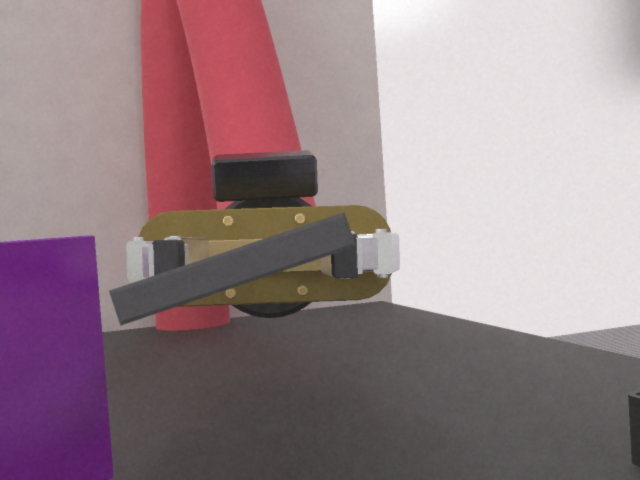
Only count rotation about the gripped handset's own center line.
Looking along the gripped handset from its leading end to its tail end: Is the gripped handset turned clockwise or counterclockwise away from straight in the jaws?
counterclockwise
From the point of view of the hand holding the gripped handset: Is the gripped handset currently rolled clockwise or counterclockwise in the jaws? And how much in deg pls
clockwise, 17 deg
